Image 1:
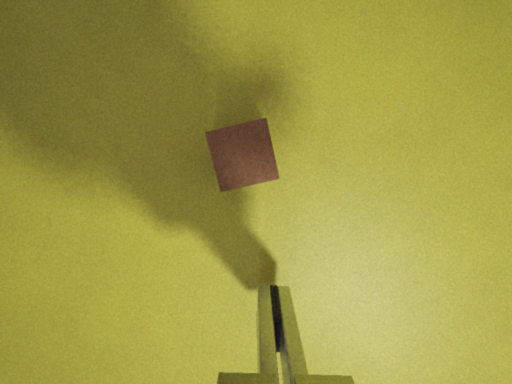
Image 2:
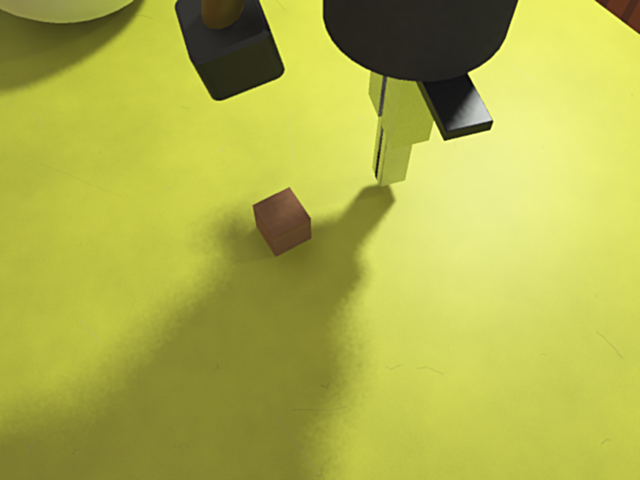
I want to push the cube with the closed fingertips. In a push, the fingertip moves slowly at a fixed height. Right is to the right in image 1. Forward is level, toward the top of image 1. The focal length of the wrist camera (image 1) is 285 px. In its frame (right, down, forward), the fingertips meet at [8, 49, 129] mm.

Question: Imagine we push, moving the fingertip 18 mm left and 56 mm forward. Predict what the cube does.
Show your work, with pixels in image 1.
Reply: The push goes from [272, 300] to [229, 177].
In image 1, it goes mostly up.
The center of mass is at [244, 153].
The push's line passes left of the center of mass.
Pushing up, left of the center of mass, turns it clockwise.
Answer: It slides, and turns clockwise by about 20° (seen from above).
